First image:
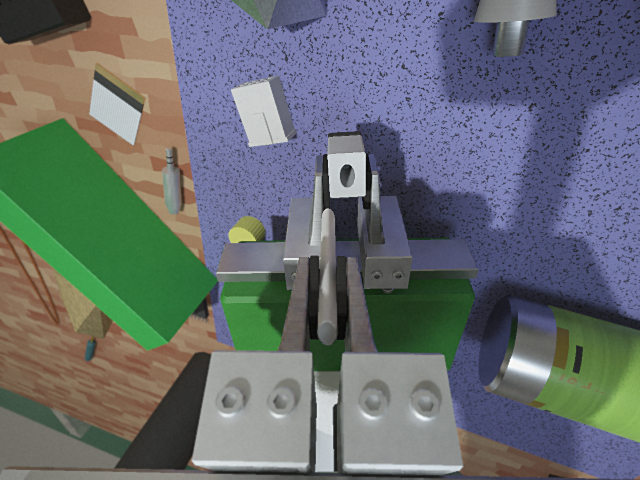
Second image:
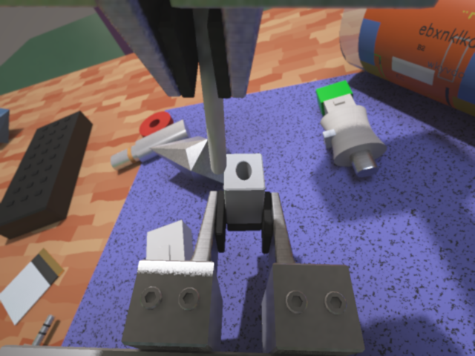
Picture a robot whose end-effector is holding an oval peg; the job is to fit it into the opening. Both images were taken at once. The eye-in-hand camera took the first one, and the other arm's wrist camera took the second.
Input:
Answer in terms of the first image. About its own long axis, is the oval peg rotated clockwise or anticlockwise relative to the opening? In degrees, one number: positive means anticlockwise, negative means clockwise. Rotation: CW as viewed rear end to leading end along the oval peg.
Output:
-1.0
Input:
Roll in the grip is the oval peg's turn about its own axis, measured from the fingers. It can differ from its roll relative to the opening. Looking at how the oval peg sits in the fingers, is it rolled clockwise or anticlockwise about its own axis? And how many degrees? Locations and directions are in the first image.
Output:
2.8° anticlockwise
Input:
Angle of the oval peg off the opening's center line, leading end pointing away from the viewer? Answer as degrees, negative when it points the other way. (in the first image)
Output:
0.0
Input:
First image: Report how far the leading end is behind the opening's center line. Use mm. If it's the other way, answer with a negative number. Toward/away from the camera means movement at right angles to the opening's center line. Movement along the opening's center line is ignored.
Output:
9
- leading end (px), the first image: (328, 218)
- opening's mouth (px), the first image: (347, 176)
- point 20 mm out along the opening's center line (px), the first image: (350, 204)
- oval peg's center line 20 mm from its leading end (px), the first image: (328, 255)
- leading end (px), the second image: (218, 165)
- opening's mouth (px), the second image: (243, 170)
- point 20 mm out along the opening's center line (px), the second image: (244, 115)
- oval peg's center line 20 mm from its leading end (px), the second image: (212, 95)
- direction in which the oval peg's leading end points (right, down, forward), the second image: [0.01, 0.67, 0.74]
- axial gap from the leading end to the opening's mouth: 11 mm
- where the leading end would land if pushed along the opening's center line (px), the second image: (221, 192)
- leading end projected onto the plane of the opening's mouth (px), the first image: (328, 202)
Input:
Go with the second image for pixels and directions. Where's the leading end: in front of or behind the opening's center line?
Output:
in front
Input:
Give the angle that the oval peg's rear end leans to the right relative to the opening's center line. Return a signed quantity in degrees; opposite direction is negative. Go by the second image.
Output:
0.0
